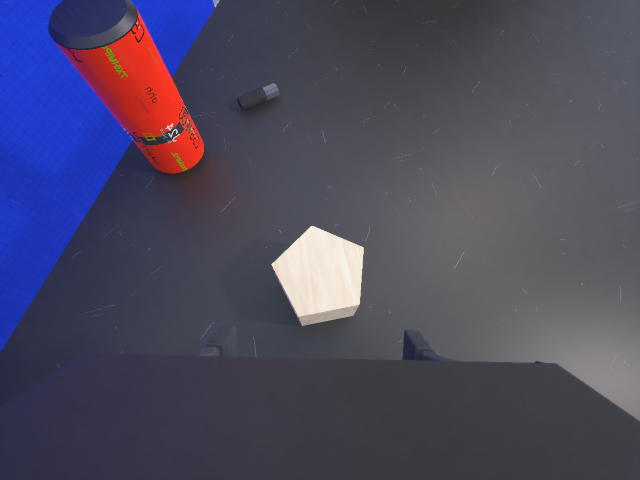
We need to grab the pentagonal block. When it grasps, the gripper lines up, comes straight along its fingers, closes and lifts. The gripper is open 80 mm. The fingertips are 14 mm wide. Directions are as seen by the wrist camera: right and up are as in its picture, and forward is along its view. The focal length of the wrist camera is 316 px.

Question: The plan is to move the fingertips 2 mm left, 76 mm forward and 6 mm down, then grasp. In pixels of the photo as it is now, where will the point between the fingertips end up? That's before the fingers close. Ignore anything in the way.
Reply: (316, 317)

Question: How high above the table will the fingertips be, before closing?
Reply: 25 mm

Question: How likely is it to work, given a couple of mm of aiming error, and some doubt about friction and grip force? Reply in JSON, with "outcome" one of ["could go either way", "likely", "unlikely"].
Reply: {"outcome": "could go either way"}

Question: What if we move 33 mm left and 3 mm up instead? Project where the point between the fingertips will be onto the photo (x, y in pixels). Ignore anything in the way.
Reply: (251, 338)

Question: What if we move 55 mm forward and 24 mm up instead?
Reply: (319, 280)
